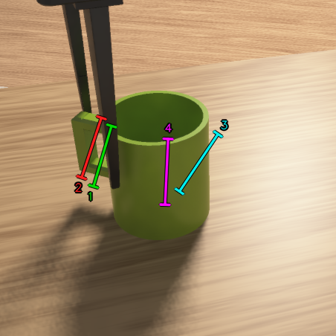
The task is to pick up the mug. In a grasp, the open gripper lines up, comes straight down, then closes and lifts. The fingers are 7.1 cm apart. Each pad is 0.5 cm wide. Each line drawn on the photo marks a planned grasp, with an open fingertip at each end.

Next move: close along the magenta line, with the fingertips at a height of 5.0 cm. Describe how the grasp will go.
It's held firmly, and lifts cleanly.
